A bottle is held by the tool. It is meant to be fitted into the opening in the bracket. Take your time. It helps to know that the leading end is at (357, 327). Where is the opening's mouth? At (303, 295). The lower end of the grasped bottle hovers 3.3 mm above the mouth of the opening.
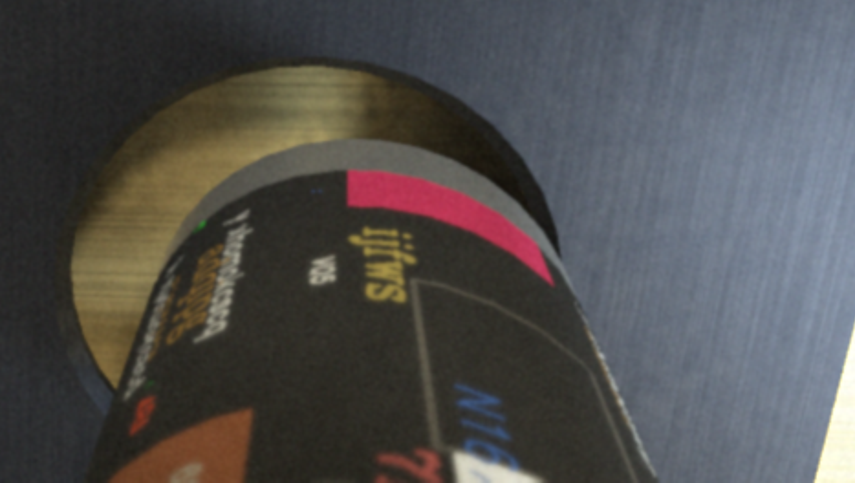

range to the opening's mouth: 14.7 cm
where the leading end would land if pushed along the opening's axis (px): (353, 313)
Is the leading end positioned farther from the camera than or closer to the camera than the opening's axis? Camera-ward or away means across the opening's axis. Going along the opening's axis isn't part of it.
farther
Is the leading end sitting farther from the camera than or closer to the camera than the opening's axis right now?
farther
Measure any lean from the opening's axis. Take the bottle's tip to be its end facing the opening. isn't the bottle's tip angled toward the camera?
no
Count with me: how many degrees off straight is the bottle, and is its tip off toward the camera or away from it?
4 degrees, away from the camera.
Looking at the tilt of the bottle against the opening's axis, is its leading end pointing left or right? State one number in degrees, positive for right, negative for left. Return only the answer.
6
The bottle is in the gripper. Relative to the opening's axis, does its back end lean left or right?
left
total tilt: 7°
